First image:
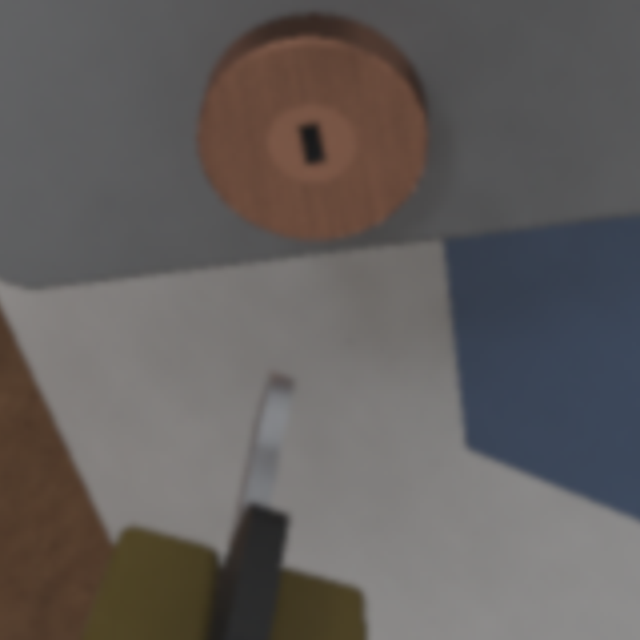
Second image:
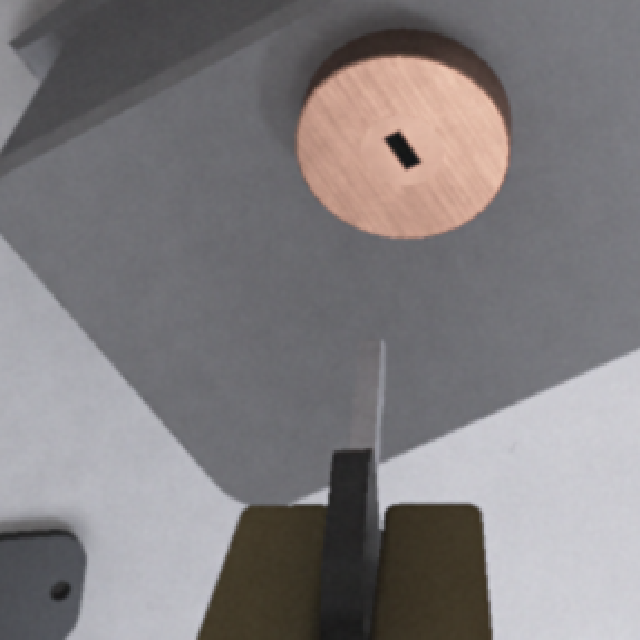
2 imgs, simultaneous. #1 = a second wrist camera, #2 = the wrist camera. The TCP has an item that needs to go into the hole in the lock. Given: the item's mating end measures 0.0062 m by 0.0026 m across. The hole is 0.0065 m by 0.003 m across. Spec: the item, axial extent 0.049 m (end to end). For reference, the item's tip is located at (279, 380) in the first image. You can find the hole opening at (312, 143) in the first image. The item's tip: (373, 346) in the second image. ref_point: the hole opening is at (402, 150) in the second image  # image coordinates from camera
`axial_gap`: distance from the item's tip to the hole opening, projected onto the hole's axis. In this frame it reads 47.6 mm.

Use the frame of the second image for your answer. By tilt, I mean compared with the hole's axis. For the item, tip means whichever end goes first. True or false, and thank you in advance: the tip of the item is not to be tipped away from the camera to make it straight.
True
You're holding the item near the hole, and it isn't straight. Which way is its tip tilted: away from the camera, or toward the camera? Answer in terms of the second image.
away
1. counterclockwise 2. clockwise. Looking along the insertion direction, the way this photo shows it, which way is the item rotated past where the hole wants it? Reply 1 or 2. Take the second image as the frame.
2
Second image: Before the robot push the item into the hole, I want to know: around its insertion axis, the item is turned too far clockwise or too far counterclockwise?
Too far clockwise
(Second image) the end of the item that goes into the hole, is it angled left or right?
left
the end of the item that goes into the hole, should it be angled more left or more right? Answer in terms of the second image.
right
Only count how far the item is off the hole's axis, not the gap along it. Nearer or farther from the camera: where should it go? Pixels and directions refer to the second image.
farther
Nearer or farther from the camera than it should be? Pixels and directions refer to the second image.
nearer
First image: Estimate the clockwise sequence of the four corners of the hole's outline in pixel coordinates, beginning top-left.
(297, 124), (318, 121), (326, 162), (305, 165)
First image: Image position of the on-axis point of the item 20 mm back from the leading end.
(252, 511)
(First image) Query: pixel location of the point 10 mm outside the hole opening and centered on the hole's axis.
(307, 182)
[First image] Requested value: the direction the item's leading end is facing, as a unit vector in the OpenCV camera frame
[0.07, -0.43, 0.90]
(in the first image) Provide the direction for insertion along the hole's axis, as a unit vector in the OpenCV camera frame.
[0.01, -0.43, 0.90]
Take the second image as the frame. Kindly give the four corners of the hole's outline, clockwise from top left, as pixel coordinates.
(382, 138), (399, 129), (422, 162), (405, 171)
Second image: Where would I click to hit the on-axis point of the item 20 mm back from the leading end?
(364, 464)
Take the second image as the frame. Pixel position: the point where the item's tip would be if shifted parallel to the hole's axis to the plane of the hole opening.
(403, 136)
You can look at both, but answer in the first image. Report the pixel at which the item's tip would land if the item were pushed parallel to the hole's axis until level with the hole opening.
(304, 157)
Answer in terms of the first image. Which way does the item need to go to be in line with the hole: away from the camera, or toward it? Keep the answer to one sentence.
It needs to go toward the camera.
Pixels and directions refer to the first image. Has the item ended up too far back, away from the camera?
Yes
